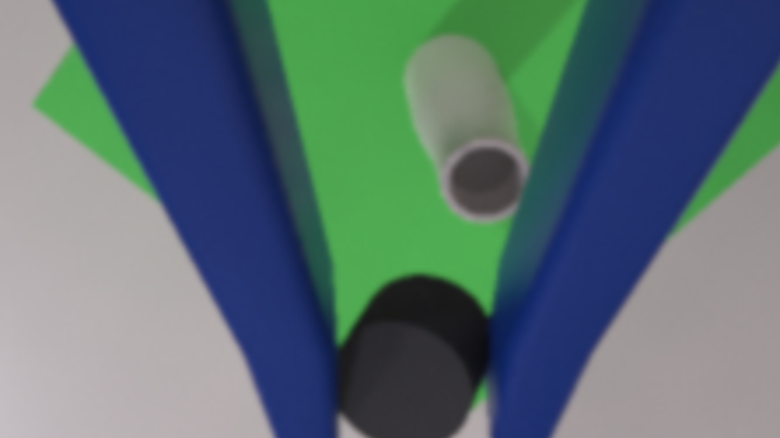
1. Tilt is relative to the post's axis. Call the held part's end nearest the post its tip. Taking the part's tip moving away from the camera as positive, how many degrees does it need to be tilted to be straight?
-5°

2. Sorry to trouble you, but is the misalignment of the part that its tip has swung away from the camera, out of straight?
Yes

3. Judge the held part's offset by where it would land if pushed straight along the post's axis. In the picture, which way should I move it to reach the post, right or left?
right

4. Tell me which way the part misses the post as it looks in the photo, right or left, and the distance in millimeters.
Left, 13 millimeters

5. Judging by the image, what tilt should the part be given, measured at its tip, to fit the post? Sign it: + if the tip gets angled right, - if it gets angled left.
-18°

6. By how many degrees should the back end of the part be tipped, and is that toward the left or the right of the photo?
18°, toward the right.

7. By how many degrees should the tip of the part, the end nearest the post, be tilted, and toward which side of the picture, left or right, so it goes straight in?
18° to the left

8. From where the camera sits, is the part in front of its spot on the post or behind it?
behind

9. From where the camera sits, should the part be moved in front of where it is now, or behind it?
in front
